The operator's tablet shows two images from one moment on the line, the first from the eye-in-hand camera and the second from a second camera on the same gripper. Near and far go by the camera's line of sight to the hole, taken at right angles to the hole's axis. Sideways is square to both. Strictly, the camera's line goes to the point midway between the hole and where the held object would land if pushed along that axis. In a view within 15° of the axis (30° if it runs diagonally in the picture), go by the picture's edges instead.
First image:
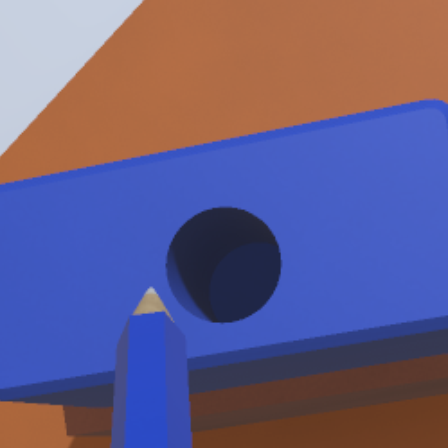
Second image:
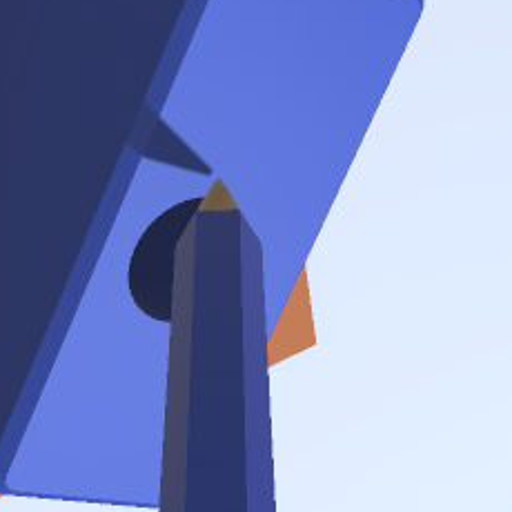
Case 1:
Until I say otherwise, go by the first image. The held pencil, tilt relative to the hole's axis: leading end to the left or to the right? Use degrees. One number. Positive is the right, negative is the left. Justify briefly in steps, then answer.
Leading end at [151, 290]
30 mm back along its center line: [151, 375]
If it were straight, that would be at [100, 265]
The difference has a component of 43.0 px to the right
At about 7.56 px/mm, that's 43.0 / 7.56 = 5.7 mm
Its rear end leans asin(5.7 / 30) = 11° that way, so its leading end points to the left
Answer: -11
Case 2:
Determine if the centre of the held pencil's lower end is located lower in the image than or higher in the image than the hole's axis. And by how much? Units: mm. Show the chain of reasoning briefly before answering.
Leading end at [151, 290], hole at [223, 264]
Gap along the axis ≈ 1.4 mm
Pushed straight in, it lands at [153, 291]
Its miss has a component of 24.4 px toward the bottom of the picture
Scale that way ≈ 6.63 px/mm
Offset = 24.4 / 6.63 = 3.7 mm
Answer: 3.7 mm lower
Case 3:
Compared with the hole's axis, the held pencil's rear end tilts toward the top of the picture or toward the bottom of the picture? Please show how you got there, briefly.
Leading end at [151, 290]
30 mm back along its center line: [151, 375]
If it were straight, that would be at [100, 265]
The difference has a component of 108.2 px toward the bottom of the picture
At about 7.73 px/mm, that's 108.2 / 7.73 = 14.0 mm
Its rear end leans asin(14.0 / 30) = 28° that way, so its leading end points toward the top of the picture
Answer: Down
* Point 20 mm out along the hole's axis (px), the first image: [199, 246]
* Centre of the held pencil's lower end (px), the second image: [218, 182]
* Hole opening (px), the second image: [190, 260]
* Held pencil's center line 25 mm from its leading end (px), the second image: [218, 267]
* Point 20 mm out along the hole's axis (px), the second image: [273, 338]
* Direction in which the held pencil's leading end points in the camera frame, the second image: [0.00, -0.45, 0.89]
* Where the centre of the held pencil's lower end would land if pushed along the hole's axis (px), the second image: [213, 177]
